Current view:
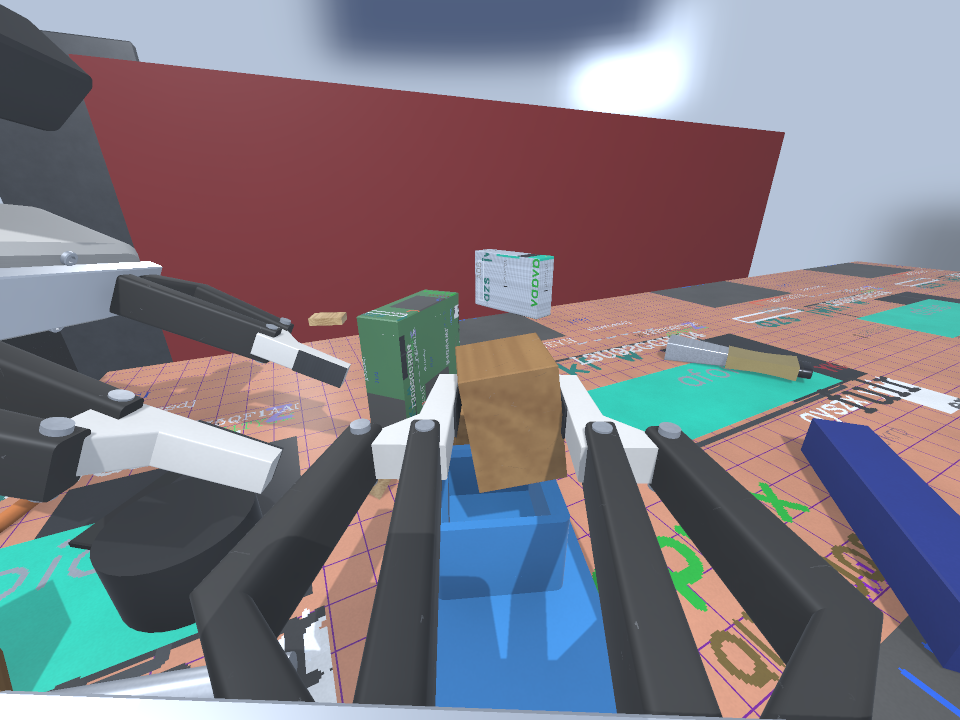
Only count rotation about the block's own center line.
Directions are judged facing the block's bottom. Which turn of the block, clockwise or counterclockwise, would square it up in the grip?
counterclockwise

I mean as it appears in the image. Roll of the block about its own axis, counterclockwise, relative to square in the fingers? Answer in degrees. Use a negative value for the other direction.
7

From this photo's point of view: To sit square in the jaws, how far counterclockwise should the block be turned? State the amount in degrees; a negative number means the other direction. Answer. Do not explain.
-7

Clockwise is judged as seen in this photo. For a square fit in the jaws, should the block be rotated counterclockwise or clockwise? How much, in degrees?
7 deg clockwise
